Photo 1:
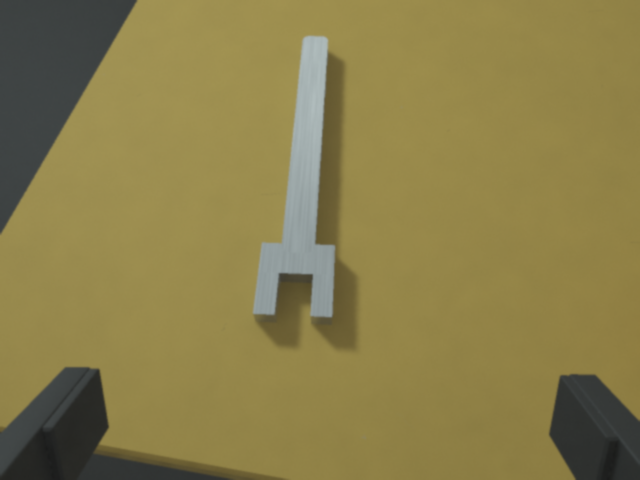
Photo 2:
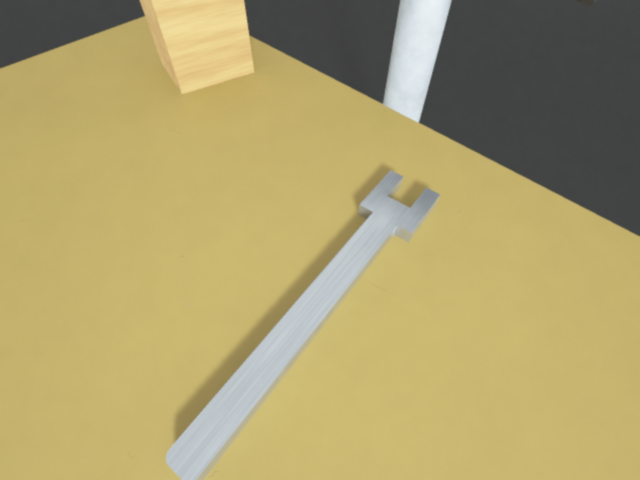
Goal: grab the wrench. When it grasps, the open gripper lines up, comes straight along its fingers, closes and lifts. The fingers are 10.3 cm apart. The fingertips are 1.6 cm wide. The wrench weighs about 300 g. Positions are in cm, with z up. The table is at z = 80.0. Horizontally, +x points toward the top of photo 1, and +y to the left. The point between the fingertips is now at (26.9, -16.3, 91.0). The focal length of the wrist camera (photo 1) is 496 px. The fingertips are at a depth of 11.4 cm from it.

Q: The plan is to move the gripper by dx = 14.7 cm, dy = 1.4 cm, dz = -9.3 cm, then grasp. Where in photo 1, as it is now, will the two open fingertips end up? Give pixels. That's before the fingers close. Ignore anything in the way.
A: (205, 164) and (395, 166)

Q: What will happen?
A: The fingers miss it, and close on air.
